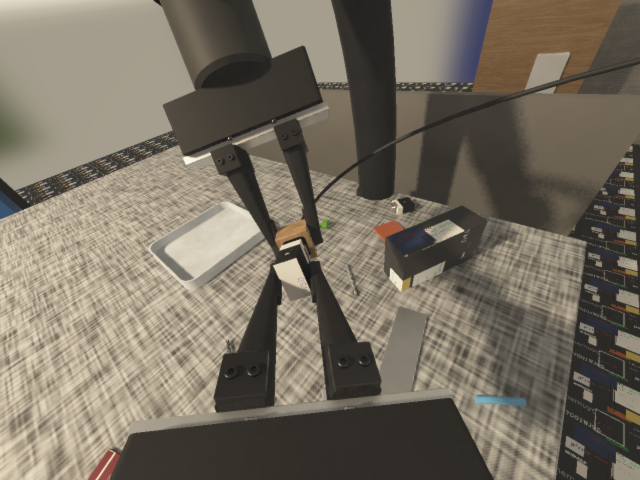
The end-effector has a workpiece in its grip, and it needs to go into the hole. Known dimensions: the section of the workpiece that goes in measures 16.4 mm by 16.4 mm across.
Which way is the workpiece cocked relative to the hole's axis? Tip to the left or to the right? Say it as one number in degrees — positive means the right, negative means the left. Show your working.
Tip at (299, 254)
30 mm back along its center line: (294, 273)
If it were straight, that would be at (298, 277)
The difference has a component of 4.2 px to the left
At about 1.54 px/mm, that's 4.2 / 1.54 = 2.7 mm
Its rear end leans asin(2.7 / 30) = 5° that way, so its tip points to the right
Answer: 5
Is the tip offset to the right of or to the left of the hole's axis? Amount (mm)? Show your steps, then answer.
Tip at (299, 254), hole at (296, 249)
Gap along the axis ≈ 2.9 mm
Pushed straight in, it lands at (299, 252)
Its miss has a component of 2.3 px to the right
Scale that way ≈ 1.3 px/mm
Offset = 2.3 / 1.3 = 1.8 mm
Answer: Right, 1.8 mm
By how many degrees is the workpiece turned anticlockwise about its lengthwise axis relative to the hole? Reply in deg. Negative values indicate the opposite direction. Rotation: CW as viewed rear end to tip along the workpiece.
1
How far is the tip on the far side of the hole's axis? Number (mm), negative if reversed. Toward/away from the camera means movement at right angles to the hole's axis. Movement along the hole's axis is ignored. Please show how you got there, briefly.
Tip at (299, 254), hole at (296, 249)
Gap along the axis ≈ 2.9 mm
Pushed straight in, it lands at (299, 252)
Its miss has a component of 3.8 px further from the camera
Scale that way ≈ 1.14 px/mm
Offset = 3.8 / 1.14 = 3.3 mm
Answer: 3.3
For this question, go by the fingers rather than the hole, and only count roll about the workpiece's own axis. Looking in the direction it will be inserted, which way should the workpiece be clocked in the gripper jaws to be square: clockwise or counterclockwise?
Clockwise
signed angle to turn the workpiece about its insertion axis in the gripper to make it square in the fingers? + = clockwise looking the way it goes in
+20°
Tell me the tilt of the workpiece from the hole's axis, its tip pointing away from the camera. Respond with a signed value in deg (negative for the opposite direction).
6
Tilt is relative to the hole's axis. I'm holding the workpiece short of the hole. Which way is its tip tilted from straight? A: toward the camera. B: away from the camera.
B
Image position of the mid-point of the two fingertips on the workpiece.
(295, 266)
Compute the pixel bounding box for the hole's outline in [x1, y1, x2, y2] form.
[280, 235, 312, 262]
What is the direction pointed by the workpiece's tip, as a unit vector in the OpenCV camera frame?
[0.01, -0.35, 0.93]
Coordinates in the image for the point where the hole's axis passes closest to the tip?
(296, 250)
